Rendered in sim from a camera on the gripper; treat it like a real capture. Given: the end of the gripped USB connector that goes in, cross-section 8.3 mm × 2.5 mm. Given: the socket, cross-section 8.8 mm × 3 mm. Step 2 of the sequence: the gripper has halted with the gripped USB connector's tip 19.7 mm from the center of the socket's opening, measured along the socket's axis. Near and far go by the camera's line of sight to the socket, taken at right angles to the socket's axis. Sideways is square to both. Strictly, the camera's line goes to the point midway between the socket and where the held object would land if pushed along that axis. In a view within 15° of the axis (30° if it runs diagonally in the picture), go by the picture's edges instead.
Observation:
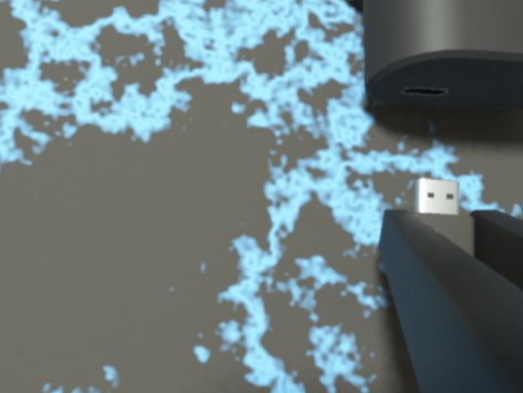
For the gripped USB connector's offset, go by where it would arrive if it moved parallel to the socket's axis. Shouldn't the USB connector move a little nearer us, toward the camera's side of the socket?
No
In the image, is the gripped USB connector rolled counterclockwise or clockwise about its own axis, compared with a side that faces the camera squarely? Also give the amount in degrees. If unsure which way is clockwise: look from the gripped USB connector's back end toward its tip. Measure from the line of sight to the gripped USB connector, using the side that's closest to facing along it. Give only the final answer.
Clockwise, 26°
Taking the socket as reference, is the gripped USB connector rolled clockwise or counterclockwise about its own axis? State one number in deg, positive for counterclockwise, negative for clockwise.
+5
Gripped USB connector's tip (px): (437, 180)
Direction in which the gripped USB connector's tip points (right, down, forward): [0.07, -0.99, 0.13]
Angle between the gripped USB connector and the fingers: 59°
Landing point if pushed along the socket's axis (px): (433, 84)
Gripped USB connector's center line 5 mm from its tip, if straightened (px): (438, 205)
